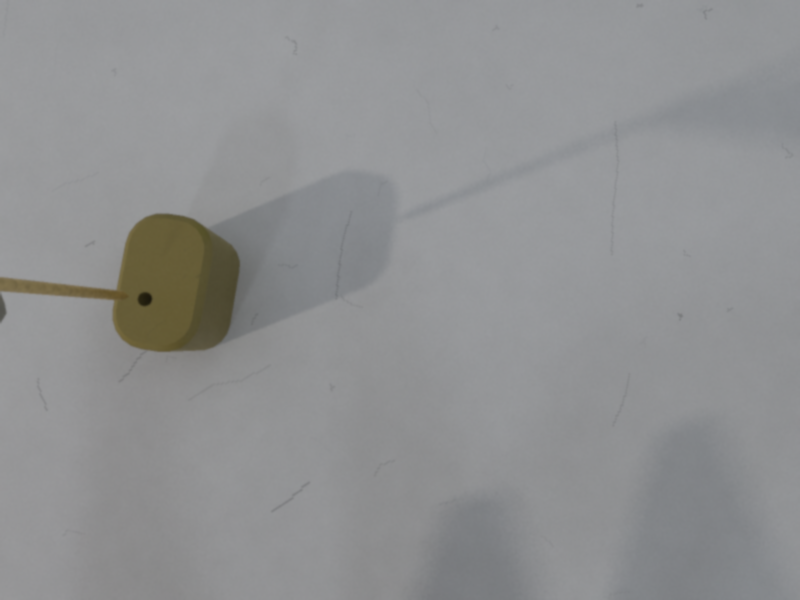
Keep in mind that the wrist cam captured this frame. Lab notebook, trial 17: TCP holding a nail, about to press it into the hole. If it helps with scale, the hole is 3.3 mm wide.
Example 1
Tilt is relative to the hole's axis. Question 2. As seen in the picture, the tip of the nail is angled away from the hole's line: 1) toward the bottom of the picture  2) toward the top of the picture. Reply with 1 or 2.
2
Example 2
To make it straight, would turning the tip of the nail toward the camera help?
No
